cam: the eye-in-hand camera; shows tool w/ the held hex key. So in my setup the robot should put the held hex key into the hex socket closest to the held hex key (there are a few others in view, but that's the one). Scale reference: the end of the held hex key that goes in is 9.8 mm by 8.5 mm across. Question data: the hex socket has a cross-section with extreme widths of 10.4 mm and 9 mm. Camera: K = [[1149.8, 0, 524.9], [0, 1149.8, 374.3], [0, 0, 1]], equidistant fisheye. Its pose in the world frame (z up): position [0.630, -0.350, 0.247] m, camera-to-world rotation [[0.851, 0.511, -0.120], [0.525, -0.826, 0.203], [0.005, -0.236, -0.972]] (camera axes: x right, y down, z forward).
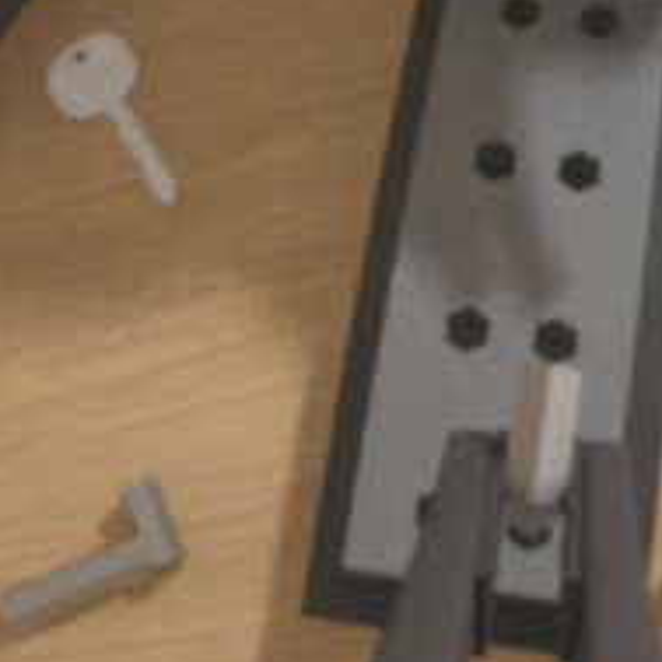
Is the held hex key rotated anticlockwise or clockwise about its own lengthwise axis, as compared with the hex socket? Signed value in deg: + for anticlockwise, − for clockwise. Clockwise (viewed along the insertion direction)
0

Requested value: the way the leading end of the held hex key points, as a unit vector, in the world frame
[0.00, -0.01, -1.00]

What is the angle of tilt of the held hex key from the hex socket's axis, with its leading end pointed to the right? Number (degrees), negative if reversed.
0

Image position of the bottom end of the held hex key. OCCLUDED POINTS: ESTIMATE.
(531, 508)

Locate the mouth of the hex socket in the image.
(529, 526)

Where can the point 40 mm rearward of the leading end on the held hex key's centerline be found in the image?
(536, 472)

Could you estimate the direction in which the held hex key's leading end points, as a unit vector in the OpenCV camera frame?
[-0.01, 0.24, 0.97]

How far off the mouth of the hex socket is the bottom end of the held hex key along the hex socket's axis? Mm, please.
Unclear from nearly end-on: roughly 13 to 37 mm. A look from the side would settle it.

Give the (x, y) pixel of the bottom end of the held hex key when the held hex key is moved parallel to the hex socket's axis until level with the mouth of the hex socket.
(530, 523)
